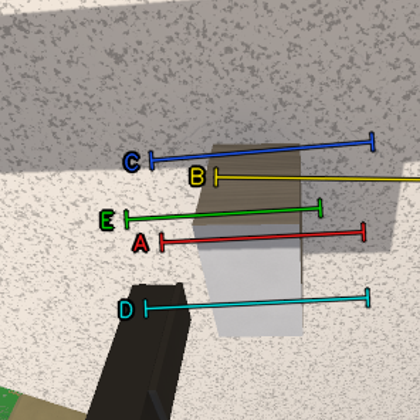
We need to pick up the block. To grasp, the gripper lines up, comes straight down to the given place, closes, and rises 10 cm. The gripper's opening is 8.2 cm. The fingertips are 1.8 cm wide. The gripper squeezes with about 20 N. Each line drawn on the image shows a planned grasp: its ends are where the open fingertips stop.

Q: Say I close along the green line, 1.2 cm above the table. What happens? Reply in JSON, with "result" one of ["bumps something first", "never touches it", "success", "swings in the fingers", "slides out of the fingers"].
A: {"result": "success"}
